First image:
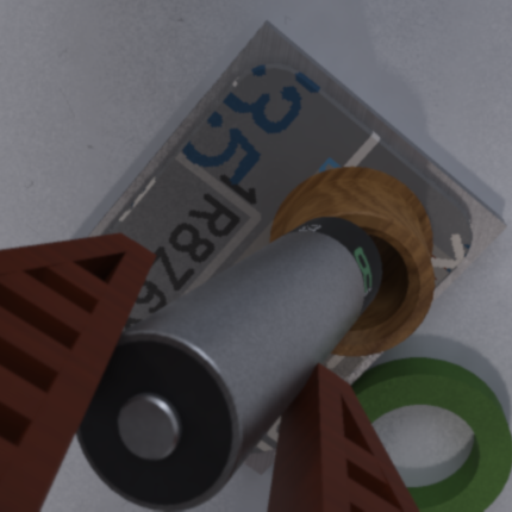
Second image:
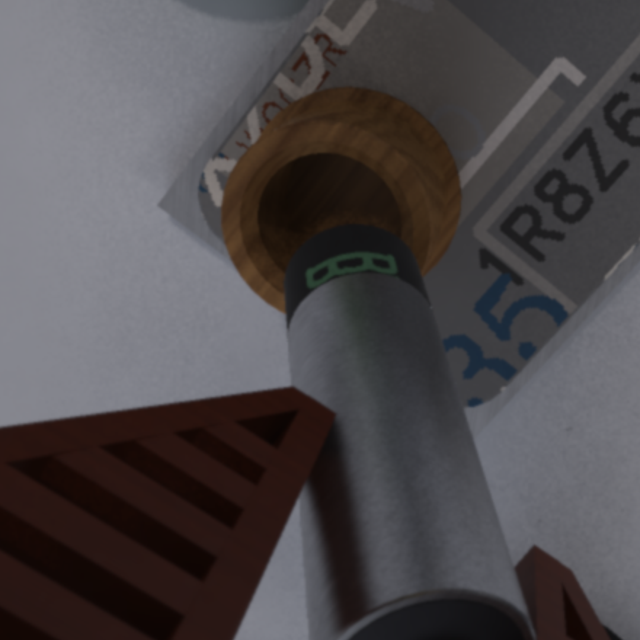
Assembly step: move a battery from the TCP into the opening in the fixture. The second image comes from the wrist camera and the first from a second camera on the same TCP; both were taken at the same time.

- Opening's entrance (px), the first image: (354, 287)
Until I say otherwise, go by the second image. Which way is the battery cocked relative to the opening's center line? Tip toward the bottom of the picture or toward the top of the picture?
Up
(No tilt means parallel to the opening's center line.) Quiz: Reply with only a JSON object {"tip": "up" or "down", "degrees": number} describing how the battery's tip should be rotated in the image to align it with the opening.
{"tip": "down", "degrees": 11}
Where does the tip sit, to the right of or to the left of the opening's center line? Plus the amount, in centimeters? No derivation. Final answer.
0.43 cm right
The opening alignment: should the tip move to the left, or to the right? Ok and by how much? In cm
0.43 cm left
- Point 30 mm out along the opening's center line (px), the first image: (361, 380)
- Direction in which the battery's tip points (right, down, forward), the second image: [-0.26, -0.49, 0.83]
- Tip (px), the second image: (353, 283)
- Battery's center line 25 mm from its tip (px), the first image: (285, 307)
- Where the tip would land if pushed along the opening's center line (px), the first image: (331, 255)
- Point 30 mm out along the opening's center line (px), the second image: (263, 300)
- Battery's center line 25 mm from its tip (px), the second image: (373, 389)
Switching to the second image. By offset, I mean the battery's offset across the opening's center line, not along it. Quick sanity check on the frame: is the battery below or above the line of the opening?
Below
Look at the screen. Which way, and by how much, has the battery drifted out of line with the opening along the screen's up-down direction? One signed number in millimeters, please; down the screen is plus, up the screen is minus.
+6.4 mm
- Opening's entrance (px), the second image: (326, 227)
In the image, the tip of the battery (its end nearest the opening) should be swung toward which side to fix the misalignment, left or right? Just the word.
right
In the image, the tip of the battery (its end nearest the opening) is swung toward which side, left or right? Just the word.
left
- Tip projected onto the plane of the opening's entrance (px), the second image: (360, 271)
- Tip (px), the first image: (331, 267)
